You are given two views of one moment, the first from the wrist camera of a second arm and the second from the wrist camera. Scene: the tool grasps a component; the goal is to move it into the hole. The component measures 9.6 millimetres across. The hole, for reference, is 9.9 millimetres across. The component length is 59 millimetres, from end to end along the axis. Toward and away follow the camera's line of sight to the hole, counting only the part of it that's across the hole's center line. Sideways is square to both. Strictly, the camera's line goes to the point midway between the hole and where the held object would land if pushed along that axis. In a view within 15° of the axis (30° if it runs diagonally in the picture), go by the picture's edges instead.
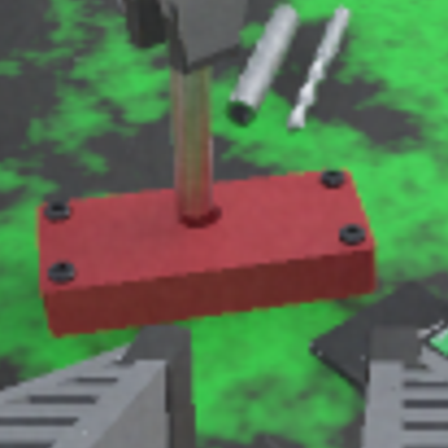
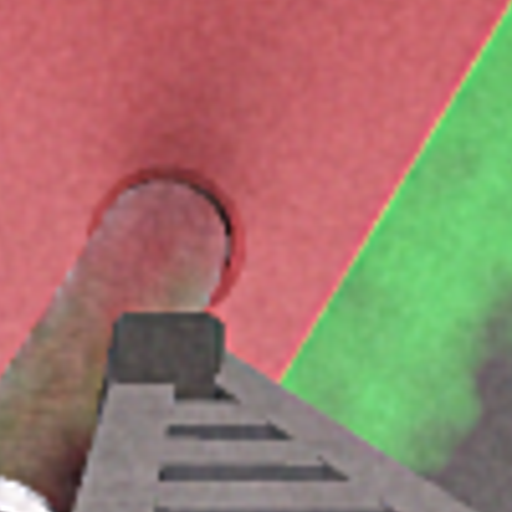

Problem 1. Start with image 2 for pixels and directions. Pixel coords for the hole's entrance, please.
x=166, y=244

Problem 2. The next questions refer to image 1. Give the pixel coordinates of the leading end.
x=194, y=204

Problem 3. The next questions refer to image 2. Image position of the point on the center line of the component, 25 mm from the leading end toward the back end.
x=103, y=354

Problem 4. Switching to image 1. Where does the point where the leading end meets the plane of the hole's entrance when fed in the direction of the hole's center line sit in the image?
x=195, y=215

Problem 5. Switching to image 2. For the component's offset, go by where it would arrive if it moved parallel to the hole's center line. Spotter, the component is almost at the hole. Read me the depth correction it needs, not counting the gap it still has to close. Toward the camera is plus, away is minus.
-0.8 mm

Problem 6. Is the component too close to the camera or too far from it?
Too close

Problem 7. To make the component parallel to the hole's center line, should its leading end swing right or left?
Left

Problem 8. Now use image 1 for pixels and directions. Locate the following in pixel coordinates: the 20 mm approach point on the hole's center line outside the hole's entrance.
x=191, y=148

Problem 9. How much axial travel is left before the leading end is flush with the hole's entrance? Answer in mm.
3.3 mm

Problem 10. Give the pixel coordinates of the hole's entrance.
x=198, y=214

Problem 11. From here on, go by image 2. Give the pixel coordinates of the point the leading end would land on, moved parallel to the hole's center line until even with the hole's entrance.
x=167, y=233

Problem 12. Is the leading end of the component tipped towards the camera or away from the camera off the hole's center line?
Towards

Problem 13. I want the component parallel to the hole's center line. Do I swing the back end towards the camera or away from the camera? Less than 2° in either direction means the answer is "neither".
Towards

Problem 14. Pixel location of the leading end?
x=162, y=245

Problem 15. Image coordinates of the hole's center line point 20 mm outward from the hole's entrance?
x=138, y=320

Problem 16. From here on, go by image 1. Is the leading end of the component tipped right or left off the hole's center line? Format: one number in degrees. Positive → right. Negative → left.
-3

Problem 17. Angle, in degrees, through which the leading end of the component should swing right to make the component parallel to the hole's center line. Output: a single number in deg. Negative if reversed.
3
